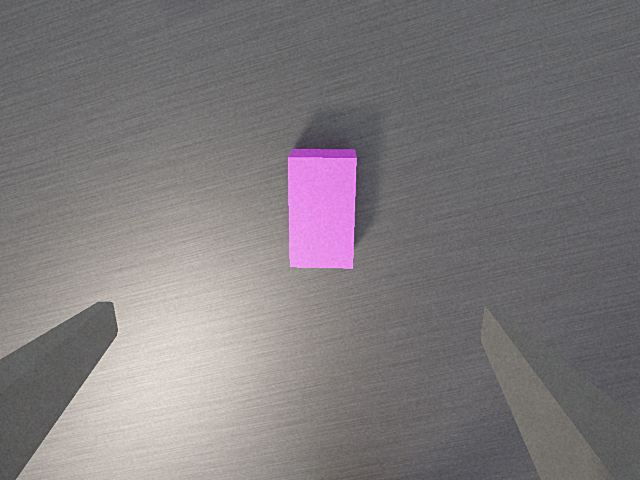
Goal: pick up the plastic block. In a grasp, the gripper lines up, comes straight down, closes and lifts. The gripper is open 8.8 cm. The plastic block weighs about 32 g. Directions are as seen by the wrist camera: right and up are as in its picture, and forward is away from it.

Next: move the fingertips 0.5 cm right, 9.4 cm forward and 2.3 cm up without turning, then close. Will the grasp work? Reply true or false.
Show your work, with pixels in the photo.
Open fingertips: [219, 231] and [418, 232]
Their height above the table: 3.3 cm
Way in: clear.
Between the pads: nothing. They close 1.1 cm short of it.
Answer: false
